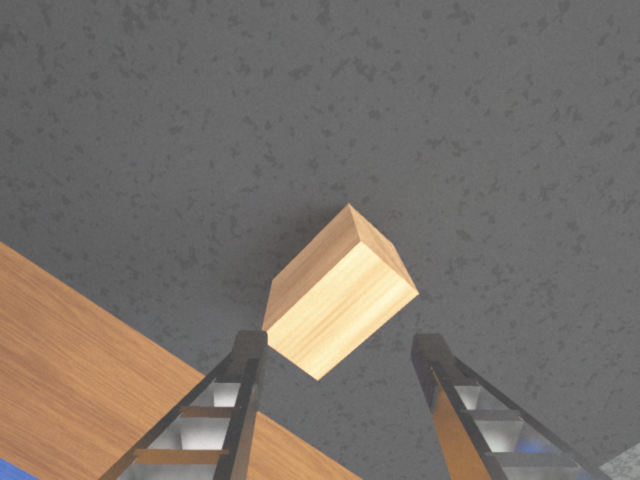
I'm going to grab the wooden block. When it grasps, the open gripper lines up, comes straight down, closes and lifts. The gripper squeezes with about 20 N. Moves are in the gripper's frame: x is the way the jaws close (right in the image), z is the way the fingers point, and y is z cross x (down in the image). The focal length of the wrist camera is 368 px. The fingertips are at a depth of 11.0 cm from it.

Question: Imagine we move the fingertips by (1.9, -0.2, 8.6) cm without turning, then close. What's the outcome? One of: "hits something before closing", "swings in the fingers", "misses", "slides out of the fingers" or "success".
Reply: hits something before closing

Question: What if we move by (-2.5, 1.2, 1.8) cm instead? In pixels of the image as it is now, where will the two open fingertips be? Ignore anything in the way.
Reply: (204, 338) and (325, 341)

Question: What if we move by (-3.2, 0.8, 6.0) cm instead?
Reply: (214, 274) and (308, 276)

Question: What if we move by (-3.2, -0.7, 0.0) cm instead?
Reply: (156, 322) and (305, 325)

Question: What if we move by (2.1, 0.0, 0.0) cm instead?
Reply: (337, 344) and (479, 347)

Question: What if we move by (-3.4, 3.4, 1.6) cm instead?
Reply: (182, 391) and (298, 392)

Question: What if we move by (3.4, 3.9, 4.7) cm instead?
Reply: (355, 351) and (448, 352)
